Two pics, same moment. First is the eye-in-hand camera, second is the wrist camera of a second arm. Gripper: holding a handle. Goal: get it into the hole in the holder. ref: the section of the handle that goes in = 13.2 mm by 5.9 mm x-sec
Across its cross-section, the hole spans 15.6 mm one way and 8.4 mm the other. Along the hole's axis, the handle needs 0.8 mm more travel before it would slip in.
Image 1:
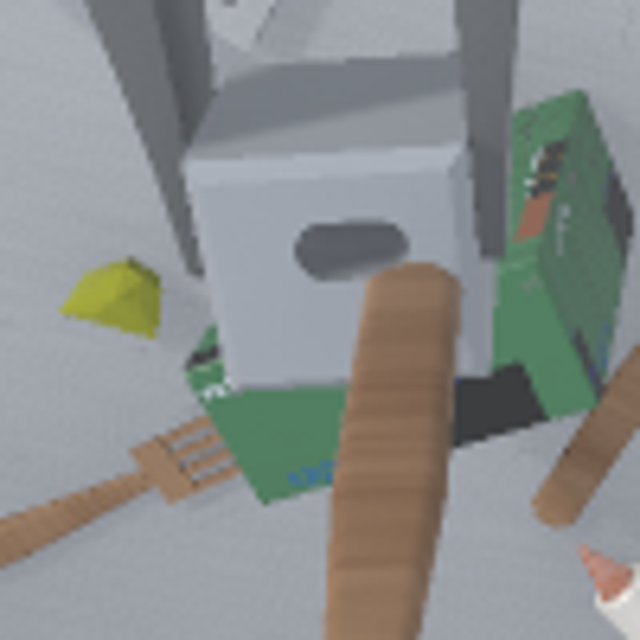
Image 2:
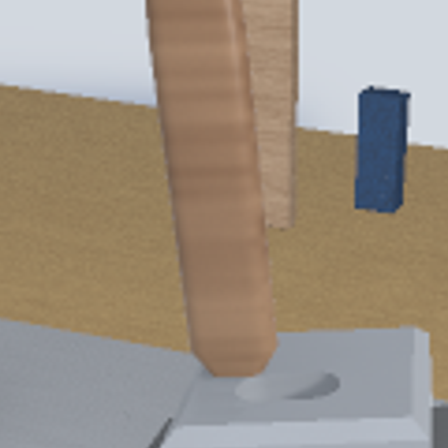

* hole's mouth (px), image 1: [352, 251]
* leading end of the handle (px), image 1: [415, 275]
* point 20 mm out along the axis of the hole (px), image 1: [336, 316]
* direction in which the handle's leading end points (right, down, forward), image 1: [-0.03, -0.65, 0.76]
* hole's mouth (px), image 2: [288, 386]
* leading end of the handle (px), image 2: [237, 372]
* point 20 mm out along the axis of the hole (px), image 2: [271, 260]
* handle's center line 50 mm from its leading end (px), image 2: [196, 24]
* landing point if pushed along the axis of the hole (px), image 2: [237, 376]
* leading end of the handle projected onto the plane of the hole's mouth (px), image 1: [415, 272]
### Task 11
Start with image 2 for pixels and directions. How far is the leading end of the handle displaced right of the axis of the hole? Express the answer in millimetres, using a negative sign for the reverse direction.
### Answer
-7
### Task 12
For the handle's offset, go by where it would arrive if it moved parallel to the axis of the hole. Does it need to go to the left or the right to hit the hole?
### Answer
right
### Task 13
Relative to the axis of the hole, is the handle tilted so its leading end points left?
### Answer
yes
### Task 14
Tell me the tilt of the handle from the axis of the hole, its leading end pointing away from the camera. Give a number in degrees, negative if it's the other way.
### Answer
-5.9
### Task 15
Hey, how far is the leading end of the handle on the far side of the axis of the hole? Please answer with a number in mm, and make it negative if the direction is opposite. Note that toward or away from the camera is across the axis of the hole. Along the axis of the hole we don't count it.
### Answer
+5
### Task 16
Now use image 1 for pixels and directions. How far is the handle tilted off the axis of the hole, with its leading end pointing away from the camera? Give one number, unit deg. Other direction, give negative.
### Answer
-6.0
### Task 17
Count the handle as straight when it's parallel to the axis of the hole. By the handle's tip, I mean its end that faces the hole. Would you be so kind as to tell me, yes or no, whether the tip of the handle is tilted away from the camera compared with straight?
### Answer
No
